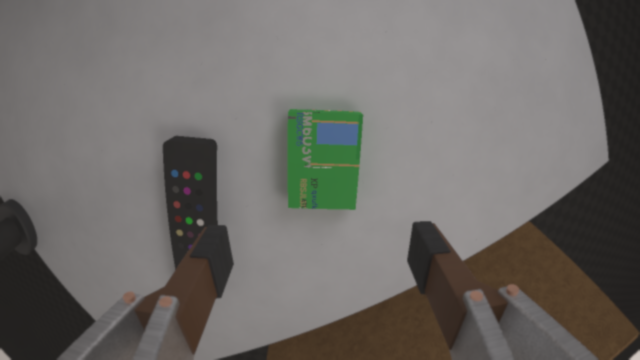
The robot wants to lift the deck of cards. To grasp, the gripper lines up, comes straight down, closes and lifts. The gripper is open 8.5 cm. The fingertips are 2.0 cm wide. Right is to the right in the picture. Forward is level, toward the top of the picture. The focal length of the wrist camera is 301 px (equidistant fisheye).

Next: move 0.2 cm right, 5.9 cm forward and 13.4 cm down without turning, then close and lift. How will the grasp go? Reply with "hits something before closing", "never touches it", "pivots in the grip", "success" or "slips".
never touches it

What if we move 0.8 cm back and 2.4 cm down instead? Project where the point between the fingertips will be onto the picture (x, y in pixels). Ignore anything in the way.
(319, 233)

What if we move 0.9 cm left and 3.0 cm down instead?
(303, 215)

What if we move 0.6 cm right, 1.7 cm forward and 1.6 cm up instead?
(336, 232)

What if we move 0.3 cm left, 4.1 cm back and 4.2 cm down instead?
(315, 261)

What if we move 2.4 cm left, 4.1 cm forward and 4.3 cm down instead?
(275, 137)

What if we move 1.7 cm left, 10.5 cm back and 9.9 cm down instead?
(300, 279)

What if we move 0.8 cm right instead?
(337, 245)

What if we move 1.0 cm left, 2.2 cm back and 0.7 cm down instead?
(301, 272)
